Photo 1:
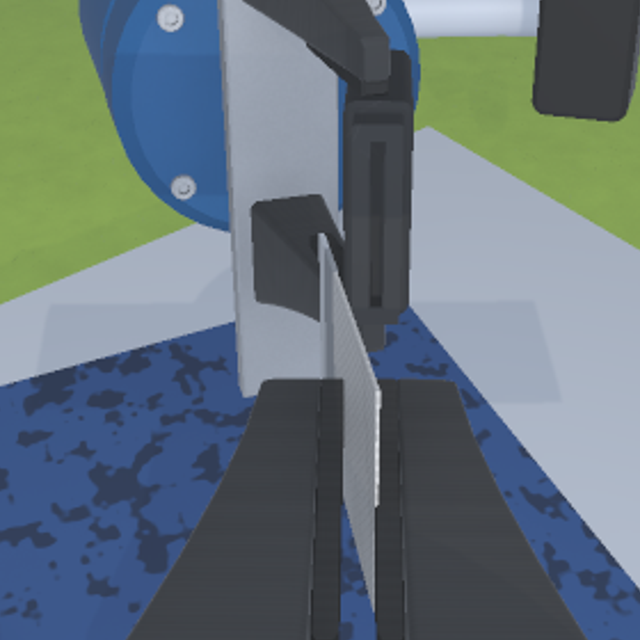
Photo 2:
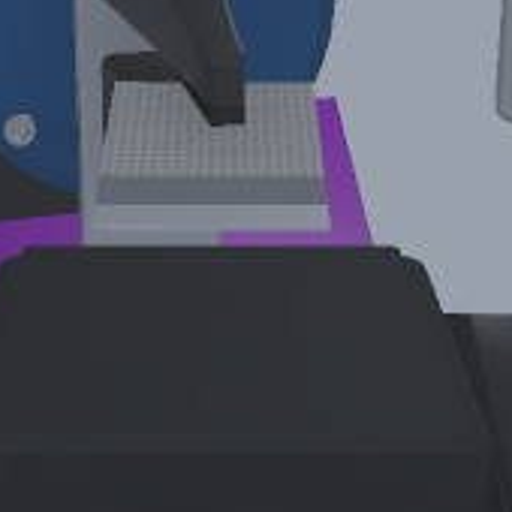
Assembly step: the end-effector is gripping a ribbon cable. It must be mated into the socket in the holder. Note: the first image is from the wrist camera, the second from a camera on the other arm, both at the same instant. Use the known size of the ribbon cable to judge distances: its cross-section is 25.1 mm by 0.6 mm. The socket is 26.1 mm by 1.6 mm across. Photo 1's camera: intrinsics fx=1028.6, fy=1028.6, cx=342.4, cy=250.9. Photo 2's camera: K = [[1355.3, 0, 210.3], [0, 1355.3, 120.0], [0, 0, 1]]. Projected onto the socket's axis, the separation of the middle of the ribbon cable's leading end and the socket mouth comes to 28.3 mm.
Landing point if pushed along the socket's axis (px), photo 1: (334, 228)

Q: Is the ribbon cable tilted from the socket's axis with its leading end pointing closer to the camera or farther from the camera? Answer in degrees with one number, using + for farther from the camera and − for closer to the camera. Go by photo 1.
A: +1

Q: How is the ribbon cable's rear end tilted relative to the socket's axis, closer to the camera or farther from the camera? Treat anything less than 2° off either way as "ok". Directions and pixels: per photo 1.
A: ok
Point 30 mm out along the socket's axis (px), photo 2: (210, 168)
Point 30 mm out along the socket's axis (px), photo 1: (373, 337)

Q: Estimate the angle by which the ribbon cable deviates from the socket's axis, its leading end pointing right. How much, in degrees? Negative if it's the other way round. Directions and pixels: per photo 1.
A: -12

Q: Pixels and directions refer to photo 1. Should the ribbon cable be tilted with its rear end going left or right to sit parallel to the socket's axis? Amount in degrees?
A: Left, 12°
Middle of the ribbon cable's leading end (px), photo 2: (211, 227)
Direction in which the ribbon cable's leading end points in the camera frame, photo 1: [-0.16, -0.43, 0.89]
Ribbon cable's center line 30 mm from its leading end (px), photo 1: (370, 487)
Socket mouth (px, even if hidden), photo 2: (210, 285)

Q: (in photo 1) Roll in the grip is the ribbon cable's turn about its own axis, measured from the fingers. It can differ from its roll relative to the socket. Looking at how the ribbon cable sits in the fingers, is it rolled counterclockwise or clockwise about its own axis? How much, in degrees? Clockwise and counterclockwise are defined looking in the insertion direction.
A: 0°
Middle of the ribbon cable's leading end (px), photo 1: (322, 328)
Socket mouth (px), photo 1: (376, 229)
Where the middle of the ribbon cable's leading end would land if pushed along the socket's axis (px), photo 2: (211, 350)
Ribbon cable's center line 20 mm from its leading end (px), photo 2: (212, 134)
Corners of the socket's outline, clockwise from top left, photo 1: (372, 143), (383, 143), (381, 308), (370, 308)

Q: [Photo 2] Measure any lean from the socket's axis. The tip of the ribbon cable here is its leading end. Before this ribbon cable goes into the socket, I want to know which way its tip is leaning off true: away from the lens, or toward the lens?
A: Away from the lens

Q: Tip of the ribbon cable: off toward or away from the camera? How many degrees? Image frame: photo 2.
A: Away, 12°
